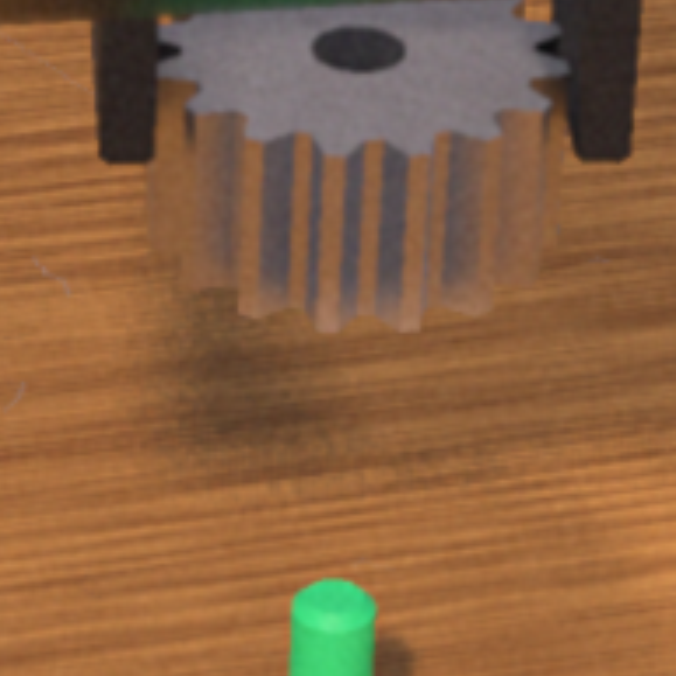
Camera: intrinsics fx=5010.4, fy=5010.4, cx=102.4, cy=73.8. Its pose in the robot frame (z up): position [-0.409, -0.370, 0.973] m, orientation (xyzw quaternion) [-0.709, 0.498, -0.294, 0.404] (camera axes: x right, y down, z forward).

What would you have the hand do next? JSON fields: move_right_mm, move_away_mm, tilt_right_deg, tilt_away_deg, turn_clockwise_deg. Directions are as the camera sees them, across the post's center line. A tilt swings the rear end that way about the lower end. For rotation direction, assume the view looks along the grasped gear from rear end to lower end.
{"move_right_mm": 0.1, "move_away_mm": 0.1, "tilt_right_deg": 0, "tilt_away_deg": 0, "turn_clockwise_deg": 0}
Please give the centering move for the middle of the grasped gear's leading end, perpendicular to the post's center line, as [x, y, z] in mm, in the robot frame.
[0.1, -0.1, 0.0]
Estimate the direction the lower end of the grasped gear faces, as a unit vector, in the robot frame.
[0.00, 0.00, -1.00]
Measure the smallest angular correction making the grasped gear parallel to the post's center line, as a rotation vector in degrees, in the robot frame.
[0, 0, 0]
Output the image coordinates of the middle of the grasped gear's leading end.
(350, 222)
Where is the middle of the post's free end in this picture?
(334, 596)
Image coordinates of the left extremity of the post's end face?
(305, 595)
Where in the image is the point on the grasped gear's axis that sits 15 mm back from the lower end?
(357, 66)
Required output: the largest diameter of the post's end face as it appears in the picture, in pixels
59 px
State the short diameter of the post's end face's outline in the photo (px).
35 px
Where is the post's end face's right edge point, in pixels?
(363, 598)
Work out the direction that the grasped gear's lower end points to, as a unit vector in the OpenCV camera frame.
[-0.02, 0.87, 0.50]
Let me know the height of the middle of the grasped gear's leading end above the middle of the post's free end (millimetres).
38.6 mm
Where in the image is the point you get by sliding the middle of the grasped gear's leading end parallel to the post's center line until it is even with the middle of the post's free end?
(332, 597)
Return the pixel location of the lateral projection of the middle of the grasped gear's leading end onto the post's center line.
(352, 221)
